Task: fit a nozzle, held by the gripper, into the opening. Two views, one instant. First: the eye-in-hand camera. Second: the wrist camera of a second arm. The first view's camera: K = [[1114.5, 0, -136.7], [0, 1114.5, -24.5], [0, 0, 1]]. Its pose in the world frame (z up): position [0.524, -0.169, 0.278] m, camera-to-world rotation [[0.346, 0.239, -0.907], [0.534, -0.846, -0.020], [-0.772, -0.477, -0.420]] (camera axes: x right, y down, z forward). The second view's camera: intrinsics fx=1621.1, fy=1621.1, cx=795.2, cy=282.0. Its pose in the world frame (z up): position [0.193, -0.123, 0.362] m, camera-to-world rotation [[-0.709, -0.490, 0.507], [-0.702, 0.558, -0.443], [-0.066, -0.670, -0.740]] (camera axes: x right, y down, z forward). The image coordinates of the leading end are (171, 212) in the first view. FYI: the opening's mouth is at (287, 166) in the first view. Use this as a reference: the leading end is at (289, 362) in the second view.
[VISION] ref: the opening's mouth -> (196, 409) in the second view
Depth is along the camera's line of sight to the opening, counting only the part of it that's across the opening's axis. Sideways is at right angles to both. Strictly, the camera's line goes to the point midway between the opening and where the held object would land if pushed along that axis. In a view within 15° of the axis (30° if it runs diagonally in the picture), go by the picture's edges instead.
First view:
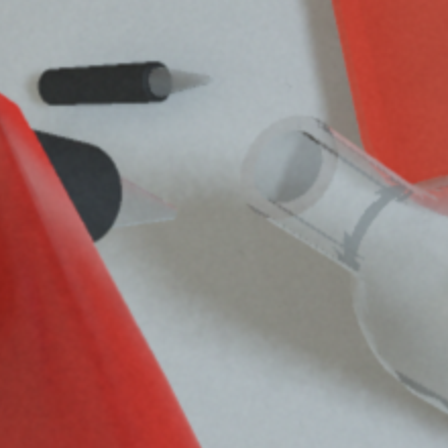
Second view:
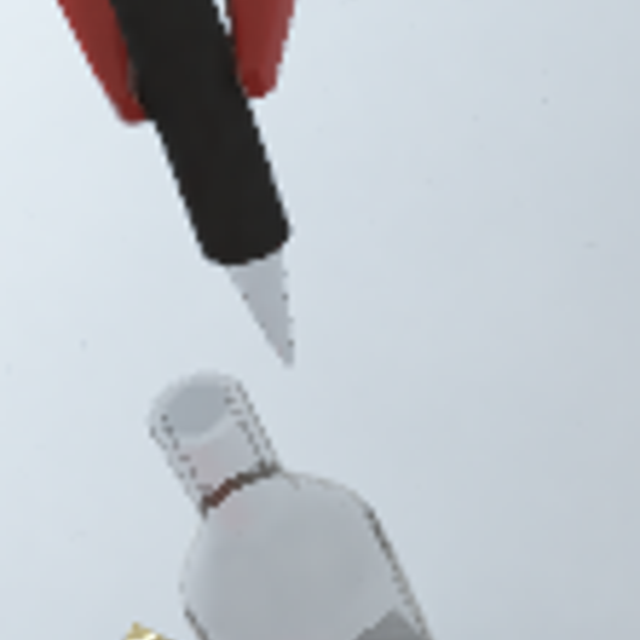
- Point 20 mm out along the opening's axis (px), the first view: (201, 109)
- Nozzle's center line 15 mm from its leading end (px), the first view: (115, 201)
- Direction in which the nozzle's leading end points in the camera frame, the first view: [0.73, 0.25, 0.64]
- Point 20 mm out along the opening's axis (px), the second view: (155, 335)
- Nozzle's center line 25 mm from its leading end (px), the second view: (245, 236)
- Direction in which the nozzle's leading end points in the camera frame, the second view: [0.14, 0.86, 0.49]
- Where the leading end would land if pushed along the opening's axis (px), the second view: (298, 383)
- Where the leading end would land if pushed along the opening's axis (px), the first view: (195, 226)
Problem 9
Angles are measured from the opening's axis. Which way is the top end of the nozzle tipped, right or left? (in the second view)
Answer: It's tipped right.
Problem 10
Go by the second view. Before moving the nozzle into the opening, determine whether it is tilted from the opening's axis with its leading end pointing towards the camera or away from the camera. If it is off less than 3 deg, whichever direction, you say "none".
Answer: Towards
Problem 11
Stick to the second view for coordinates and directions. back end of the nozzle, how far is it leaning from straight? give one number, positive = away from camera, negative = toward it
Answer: +18°
